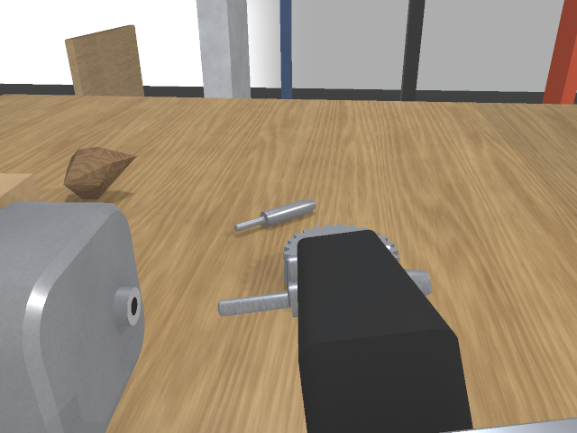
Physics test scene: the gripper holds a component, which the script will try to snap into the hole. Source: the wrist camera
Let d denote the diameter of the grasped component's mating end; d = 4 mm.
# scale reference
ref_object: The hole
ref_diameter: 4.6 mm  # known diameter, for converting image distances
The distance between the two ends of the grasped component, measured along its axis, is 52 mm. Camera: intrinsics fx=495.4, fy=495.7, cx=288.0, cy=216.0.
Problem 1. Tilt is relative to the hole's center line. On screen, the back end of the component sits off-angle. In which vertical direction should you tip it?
Down

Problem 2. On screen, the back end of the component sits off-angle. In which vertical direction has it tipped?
Up
